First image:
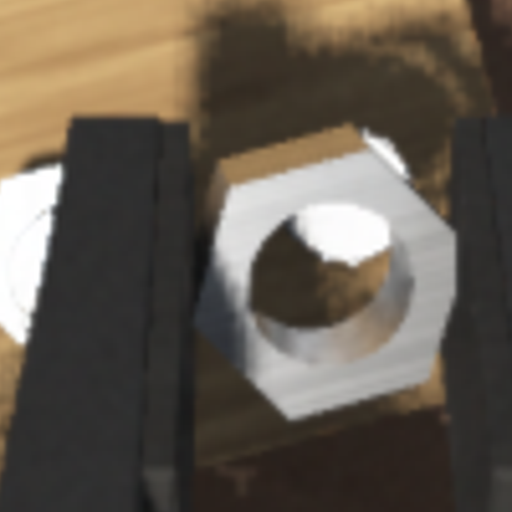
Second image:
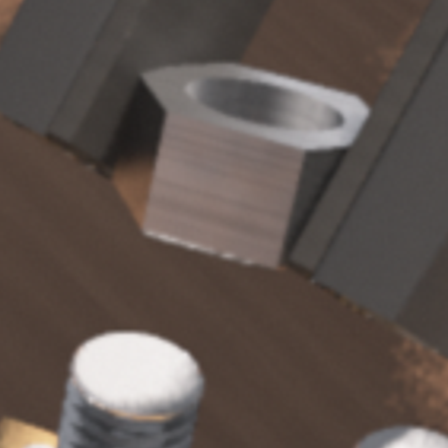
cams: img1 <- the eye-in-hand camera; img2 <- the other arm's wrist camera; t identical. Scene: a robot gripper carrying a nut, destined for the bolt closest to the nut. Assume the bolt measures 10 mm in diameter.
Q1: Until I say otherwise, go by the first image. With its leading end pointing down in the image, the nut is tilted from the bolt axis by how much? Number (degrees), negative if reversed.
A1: -12

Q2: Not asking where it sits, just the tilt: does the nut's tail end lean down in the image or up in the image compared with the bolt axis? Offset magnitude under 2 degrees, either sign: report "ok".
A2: down

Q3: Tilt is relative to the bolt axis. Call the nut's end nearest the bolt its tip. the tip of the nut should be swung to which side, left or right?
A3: right

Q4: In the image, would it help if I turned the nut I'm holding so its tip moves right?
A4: Yes

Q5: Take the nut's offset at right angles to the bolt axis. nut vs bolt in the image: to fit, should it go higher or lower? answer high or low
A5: high

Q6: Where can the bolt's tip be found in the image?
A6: (348,196)

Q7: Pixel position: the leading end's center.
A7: (312,253)

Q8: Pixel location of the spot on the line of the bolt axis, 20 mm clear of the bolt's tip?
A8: (367,199)

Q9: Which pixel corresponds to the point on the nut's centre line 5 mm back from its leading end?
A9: (322,272)

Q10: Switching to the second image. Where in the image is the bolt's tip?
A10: (138,371)

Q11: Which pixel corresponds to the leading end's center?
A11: (237,221)

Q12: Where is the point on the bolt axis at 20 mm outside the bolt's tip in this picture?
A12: (186,133)

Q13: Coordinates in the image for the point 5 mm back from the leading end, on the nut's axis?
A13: (253,152)

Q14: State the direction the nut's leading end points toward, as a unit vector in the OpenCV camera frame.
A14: [-0.17, 0.90, 0.39]

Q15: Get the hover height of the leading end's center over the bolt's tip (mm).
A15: 13 mm

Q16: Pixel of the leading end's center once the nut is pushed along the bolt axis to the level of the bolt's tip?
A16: (203,369)

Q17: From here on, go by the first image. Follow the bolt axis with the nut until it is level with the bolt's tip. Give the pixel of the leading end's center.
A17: (304,247)
